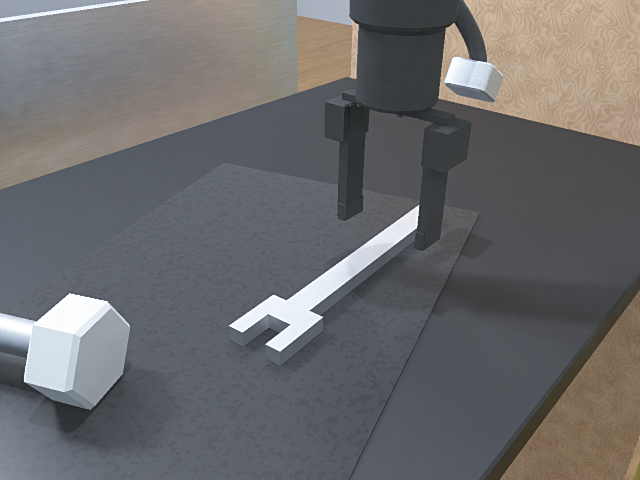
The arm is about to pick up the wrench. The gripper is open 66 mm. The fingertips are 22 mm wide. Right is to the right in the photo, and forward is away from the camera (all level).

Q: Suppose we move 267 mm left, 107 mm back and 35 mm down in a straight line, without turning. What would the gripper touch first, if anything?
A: The dumbbell
